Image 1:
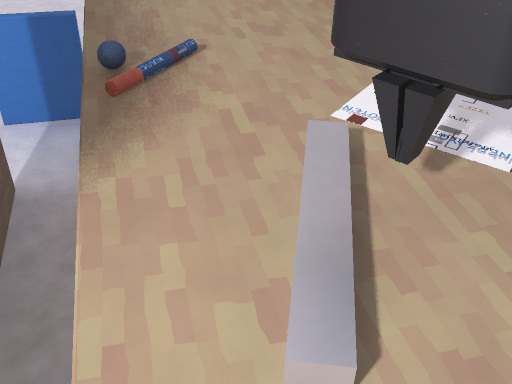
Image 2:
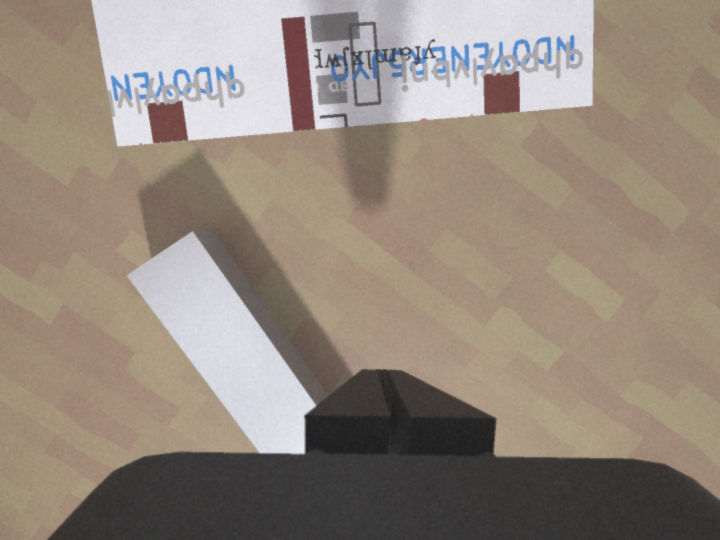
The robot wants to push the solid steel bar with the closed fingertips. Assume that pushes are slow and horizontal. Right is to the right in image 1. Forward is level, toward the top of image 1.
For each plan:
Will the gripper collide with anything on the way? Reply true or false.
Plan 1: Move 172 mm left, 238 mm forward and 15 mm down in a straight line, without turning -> false
